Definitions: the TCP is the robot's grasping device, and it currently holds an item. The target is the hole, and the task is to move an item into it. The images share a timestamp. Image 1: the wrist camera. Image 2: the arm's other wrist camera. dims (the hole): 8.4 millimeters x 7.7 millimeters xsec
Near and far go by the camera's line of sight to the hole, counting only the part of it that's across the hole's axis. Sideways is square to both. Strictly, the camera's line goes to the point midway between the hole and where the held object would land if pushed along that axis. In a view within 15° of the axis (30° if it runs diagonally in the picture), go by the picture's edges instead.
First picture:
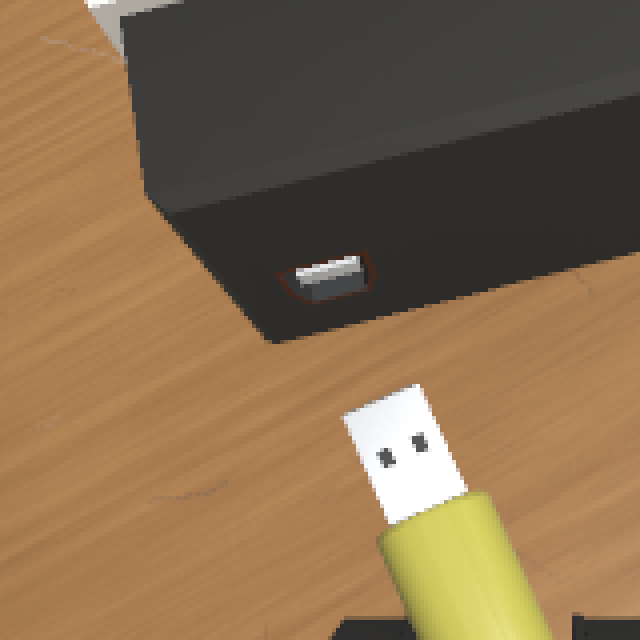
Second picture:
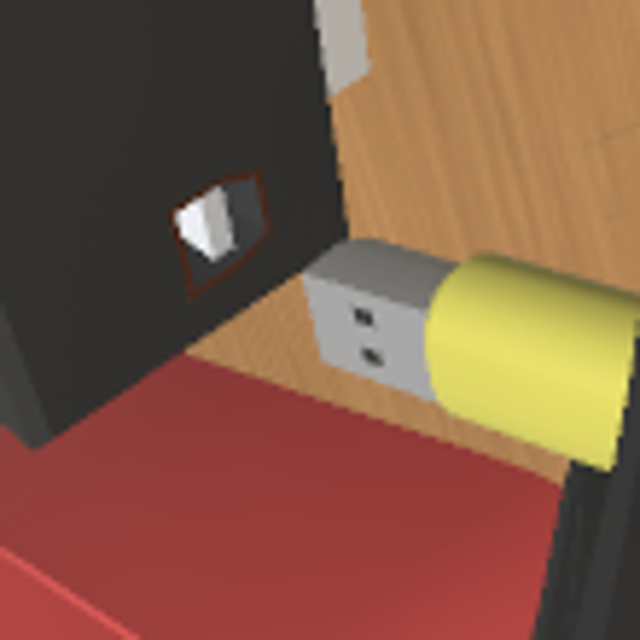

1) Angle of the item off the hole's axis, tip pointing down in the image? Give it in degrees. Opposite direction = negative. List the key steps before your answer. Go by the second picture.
Tip at (341, 291)
20 mm back along its center line: (561, 362)
If it were straight, that would be at (535, 431)
The difference has a component of 70.6 px up in the image
At about 14.79 px/mm, that's 70.6 / 14.79 = 4.8 mm
Its rear end leans asin(4.8 / 20) = 14° that way, so its tip points down in the image
Answer: 14
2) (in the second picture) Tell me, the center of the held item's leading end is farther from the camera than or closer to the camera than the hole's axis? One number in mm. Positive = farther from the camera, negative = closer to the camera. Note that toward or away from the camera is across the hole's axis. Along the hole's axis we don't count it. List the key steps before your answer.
The second picture: tip at (341, 291), hole at (223, 228)
The first picture: tip at (382, 405), hole at (330, 280)
Let g be the gap along the axis, d the offset away from the second picture's camera, and s the offset downward in the second picture
s ≈ -1.4 mm
In the second picture it looks 9.7 mm out along the axis: 0.76 g + 0.66 d = 9.7
In the first picture it looks 2.6 mm across the axis (right is positive): -0.77 d - 0.64 s = 2.6
Solving: g = 14.7 mm, d = -2.2 mm
Answer: -2.2
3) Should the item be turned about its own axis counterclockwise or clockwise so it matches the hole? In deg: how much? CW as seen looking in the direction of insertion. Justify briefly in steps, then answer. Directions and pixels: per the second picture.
Across its tip, its midline runs from (331, 246) to (351, 335)
Matched to the hole, that would run from (328, 248) to (354, 332)
So it's rolled about 5° clockwise
Answer: counterclockwise, 5°
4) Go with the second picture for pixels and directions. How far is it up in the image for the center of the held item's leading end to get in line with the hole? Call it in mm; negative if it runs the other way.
-1.4
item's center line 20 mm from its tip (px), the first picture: (463, 588)
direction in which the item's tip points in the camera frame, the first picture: [-0.41, -0.90, 0.13]
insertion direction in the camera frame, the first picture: [-0.23, -0.93, 0.30]
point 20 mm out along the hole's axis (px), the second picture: (390, 350)
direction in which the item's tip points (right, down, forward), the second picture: [-0.78, -0.26, 0.56]
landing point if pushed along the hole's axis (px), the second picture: (218, 202)
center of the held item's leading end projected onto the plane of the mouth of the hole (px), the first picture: (355, 274)
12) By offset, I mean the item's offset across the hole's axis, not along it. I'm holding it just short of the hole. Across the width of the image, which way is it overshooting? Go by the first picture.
To the right.
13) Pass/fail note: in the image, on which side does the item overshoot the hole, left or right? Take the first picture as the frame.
Right
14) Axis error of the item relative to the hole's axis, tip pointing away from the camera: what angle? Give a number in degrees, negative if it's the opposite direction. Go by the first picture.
-8
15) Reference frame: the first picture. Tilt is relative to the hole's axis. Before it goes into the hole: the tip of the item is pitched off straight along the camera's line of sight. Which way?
Toward the lens
